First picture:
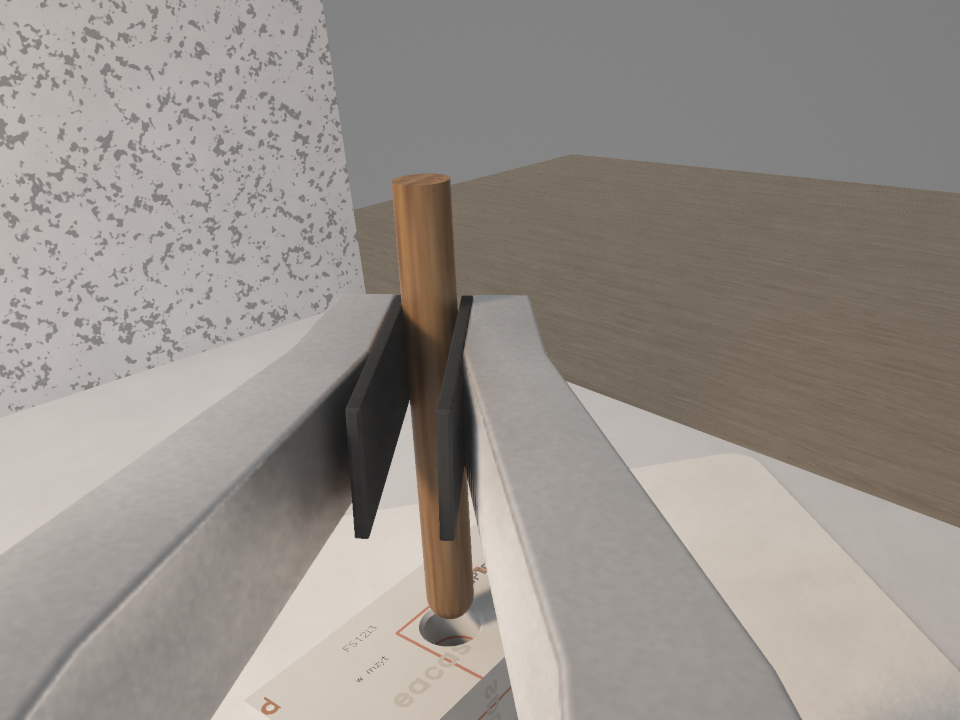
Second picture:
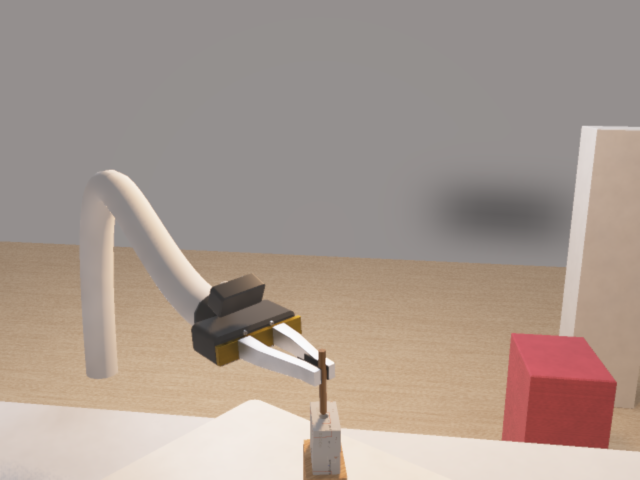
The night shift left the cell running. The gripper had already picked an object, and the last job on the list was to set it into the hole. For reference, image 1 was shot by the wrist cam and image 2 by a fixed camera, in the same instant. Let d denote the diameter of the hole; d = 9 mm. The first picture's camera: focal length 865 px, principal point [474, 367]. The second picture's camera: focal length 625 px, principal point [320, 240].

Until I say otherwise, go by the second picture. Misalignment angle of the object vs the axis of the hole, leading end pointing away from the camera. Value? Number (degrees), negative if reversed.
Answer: 2
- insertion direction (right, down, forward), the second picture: [-0.01, 0.97, 0.23]
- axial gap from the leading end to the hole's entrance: 2.0 mm
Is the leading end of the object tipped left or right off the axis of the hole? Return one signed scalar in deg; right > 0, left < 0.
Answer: 2
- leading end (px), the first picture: [451, 613]
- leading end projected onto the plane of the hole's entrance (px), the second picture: [323, 416]
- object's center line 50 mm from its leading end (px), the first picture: [429, 308]
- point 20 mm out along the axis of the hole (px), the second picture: [323, 397]
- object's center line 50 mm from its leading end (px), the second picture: [322, 366]
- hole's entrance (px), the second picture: [323, 416]
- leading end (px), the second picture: [323, 414]
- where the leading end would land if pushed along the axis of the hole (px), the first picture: [452, 623]
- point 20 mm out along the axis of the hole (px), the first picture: [437, 514]
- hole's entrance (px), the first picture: [451, 623]
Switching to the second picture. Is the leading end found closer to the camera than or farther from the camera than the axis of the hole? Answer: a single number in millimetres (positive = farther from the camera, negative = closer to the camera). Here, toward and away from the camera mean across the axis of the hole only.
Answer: -0.1
